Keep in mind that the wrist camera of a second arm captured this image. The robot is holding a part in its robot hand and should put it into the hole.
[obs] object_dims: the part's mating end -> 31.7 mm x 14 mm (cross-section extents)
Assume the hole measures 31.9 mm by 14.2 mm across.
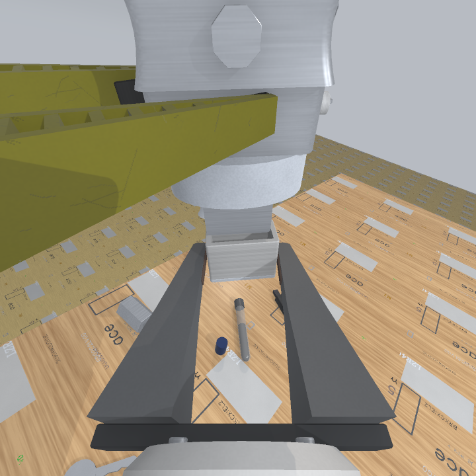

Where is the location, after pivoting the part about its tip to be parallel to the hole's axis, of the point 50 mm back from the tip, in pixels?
[235, 123]
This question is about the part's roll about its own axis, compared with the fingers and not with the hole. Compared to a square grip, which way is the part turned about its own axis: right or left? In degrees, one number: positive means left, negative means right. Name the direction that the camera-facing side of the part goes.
26
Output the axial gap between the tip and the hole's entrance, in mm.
3.4 mm
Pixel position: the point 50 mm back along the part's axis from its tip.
[235, 126]
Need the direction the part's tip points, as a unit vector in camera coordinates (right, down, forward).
[0.01, 0.72, 0.69]
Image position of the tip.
[238, 225]
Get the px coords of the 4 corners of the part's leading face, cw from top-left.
[209, 218], [264, 215], [268, 232], [208, 235]
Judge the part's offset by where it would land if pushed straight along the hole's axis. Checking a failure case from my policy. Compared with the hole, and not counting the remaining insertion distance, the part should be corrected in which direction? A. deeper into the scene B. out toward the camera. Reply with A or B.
B
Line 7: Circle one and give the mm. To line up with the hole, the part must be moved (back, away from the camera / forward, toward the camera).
Forward, toward the camera, 1.4 mm
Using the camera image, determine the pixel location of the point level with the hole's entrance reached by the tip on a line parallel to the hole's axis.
[238, 230]
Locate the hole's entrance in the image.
[241, 231]
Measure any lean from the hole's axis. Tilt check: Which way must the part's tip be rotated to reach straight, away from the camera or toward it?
The tip must be rotated 4° toward the camera.
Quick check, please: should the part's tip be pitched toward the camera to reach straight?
Yes
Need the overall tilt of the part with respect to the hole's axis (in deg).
4 deg
